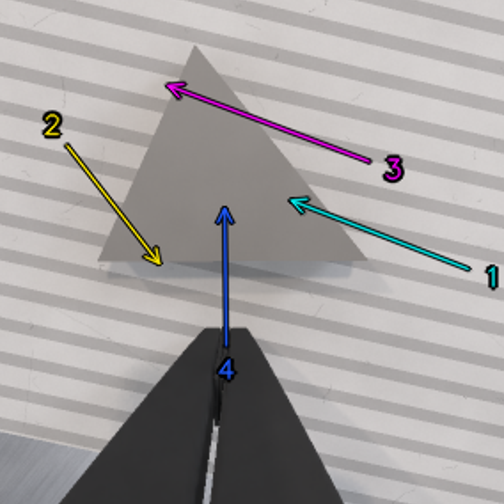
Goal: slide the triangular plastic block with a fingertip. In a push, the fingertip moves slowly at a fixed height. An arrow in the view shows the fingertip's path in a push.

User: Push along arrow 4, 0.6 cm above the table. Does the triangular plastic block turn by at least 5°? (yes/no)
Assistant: no
